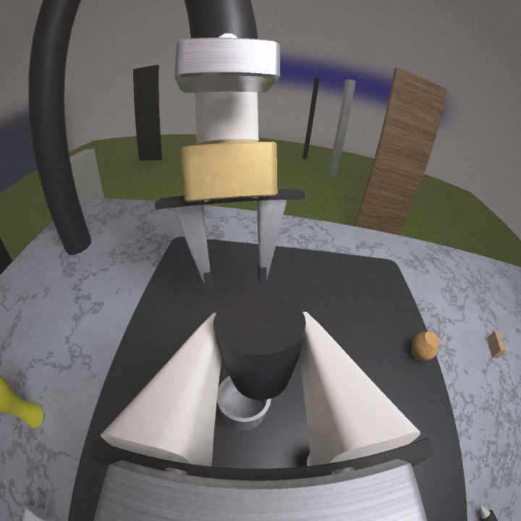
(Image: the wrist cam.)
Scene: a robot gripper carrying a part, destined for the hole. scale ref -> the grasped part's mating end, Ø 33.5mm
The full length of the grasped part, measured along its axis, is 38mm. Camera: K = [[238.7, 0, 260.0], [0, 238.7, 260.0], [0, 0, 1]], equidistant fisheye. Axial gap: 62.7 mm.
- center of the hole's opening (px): [243, 396]
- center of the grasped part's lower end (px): [260, 376]
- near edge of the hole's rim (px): [240, 417]
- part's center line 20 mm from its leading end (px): [260, 350]
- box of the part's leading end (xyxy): [232, 355, 289, 400]
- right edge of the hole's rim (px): [267, 399]
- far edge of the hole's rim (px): [247, 376]
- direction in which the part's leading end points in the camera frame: [0.01, 0.89, 0.46]
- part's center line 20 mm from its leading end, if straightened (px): [264, 359]
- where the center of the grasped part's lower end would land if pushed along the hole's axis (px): [253, 406]

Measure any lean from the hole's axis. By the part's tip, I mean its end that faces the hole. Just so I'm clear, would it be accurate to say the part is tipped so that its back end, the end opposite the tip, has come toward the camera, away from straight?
No

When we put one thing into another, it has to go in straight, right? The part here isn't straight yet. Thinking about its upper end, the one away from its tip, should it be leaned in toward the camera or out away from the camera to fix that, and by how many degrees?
In toward the camera, 13 degrees.

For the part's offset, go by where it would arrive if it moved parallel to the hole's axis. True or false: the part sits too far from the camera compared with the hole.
False

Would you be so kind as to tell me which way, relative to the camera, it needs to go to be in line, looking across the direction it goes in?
Away from the camera

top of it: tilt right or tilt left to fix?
right

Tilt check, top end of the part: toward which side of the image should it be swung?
Right
